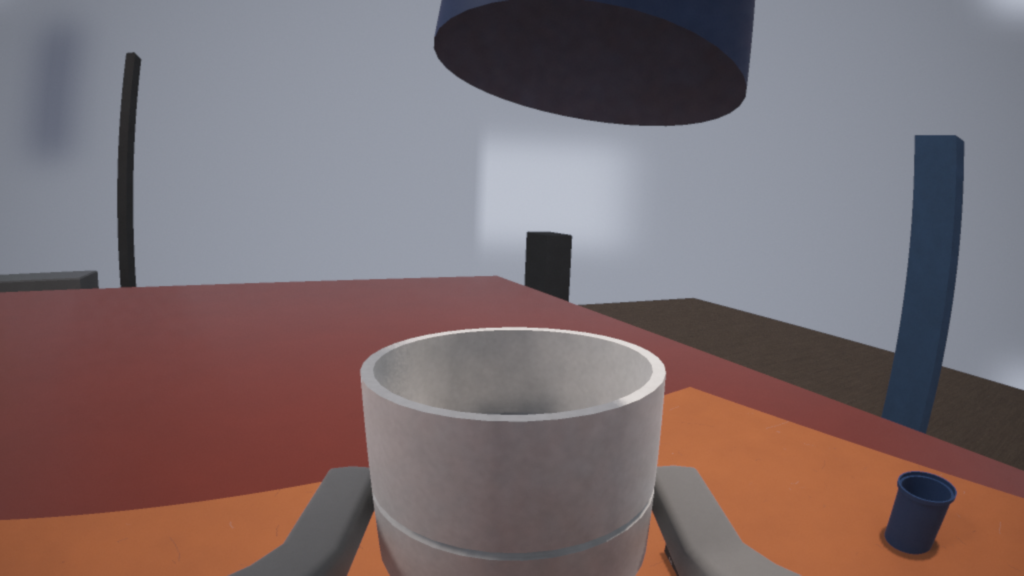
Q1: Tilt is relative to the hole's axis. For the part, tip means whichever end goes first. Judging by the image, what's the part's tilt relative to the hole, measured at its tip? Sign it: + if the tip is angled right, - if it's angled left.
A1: -10°
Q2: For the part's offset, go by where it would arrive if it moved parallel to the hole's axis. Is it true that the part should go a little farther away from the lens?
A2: Yes
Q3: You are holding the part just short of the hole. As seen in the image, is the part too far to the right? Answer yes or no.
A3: Yes
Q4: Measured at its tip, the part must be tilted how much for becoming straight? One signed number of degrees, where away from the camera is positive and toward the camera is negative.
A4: +7°
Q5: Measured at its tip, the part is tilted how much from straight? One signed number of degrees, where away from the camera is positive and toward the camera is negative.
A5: -7°
